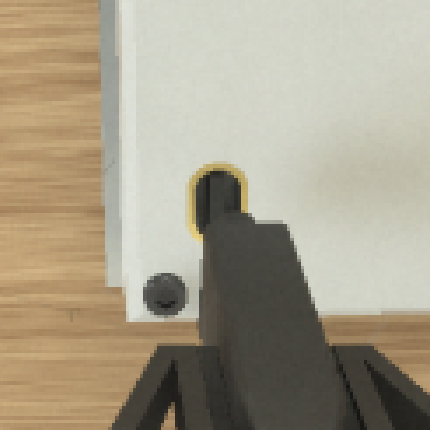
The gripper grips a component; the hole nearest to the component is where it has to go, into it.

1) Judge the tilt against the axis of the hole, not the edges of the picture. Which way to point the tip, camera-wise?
Away from the camera.
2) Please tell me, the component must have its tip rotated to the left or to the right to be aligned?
To the left.
